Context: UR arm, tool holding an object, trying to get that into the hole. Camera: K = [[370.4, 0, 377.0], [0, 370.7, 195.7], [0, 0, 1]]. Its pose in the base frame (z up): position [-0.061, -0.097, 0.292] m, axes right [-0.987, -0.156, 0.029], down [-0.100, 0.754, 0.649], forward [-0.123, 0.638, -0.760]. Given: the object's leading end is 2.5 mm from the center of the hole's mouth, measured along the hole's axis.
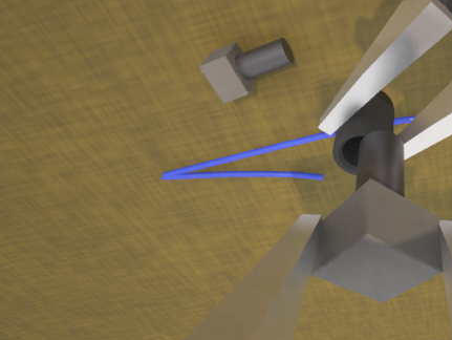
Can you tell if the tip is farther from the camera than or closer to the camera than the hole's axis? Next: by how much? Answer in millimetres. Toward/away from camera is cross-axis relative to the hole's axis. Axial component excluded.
6.8 mm closer

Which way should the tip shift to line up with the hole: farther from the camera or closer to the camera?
farther

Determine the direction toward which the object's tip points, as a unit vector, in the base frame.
[-0.04, -0.15, -0.99]

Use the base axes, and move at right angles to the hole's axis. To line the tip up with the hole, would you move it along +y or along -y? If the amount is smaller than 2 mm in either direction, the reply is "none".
+y

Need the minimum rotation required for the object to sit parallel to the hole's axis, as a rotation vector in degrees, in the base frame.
[0, 0, 0]

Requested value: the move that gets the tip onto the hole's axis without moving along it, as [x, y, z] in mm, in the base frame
[6.6, 7.4, -1.4]

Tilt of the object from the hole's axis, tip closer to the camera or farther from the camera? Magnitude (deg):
0 degrees

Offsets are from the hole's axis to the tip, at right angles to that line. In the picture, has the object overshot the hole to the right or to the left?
It has overshot to the right.

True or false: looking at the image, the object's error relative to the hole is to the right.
True

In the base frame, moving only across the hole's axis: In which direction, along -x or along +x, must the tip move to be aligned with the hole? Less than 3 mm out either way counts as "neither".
+x

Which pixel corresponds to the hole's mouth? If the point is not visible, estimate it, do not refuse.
(363,155)

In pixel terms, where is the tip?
(381,148)

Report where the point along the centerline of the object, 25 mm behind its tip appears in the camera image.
(379,195)

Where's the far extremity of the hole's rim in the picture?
(362,170)

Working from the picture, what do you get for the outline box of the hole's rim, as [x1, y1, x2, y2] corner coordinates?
[341, 138, 384, 170]

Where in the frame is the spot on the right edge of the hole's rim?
(384,156)

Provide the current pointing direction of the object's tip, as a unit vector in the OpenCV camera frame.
[0.04, -0.75, 0.66]

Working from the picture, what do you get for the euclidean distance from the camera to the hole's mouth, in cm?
15.3 cm

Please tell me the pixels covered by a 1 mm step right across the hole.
2.4

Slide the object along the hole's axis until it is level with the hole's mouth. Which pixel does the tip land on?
(382,143)

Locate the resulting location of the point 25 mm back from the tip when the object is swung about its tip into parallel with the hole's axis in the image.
(379,195)
